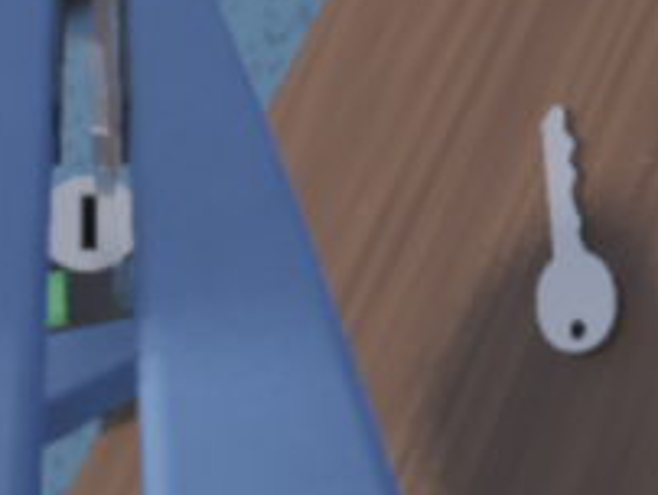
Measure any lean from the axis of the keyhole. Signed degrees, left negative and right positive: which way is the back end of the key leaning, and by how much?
-2.5°
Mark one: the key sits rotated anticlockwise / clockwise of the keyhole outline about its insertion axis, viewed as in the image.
clockwise
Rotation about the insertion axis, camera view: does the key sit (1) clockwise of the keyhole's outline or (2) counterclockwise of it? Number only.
1
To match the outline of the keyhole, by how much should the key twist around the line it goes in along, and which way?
Anticlockwise, 10.6°.
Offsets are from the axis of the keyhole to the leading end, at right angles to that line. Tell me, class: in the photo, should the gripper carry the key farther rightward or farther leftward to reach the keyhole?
It should carry it farther leftward.
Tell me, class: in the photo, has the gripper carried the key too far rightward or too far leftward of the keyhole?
It has carried it too far rightward.
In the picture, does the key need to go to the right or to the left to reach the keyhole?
It needs to go to the left.
